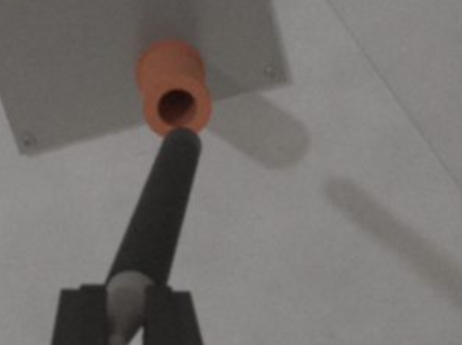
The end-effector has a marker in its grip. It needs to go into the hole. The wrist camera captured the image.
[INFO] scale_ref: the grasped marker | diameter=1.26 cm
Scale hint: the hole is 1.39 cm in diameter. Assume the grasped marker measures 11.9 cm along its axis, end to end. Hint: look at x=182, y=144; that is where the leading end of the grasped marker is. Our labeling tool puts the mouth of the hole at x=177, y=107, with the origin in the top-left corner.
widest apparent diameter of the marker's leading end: 33 px
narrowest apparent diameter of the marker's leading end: 31 px
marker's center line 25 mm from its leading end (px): x=173, y=172
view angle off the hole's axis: 18°
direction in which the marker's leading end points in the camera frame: [0.19, -0.26, 0.95]
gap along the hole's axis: 27 mm
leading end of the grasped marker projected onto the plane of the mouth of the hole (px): x=177, y=118
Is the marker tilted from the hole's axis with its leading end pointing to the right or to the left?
right
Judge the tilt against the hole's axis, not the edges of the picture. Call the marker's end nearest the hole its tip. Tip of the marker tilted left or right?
Right
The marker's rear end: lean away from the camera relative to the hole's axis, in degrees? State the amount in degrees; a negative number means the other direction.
-3
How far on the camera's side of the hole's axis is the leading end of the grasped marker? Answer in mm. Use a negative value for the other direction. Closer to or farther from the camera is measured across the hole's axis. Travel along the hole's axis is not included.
-4
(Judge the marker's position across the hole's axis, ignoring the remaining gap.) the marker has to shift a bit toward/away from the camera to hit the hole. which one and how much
toward, 4 mm
